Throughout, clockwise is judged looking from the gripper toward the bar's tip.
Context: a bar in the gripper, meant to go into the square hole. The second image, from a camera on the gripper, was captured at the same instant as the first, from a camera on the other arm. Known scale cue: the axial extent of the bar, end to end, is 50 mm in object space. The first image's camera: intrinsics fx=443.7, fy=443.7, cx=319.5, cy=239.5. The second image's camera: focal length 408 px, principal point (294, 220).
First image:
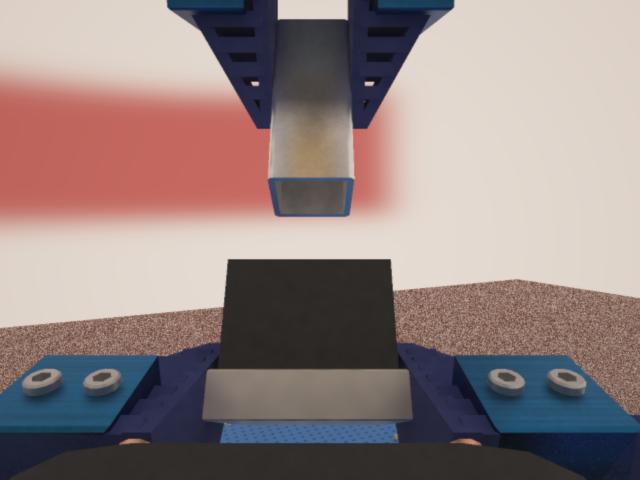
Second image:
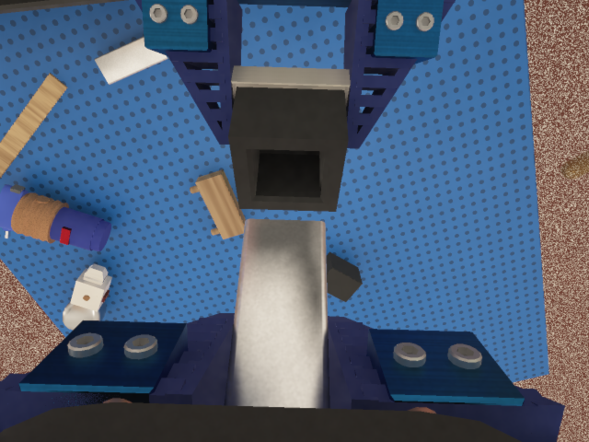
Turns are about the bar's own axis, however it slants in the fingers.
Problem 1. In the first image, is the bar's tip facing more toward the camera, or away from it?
toward
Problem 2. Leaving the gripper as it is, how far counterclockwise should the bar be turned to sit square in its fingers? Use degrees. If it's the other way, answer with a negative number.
0
